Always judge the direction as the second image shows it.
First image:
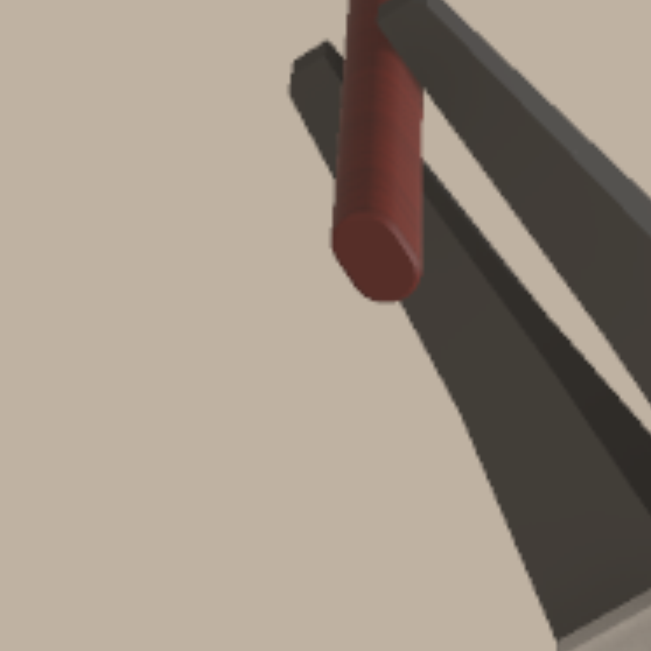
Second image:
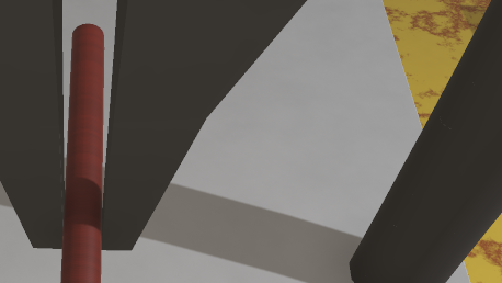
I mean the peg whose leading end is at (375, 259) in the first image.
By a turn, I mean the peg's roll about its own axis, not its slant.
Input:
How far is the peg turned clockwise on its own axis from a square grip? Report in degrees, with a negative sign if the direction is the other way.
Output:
-4.0

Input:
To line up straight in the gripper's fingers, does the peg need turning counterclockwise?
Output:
no
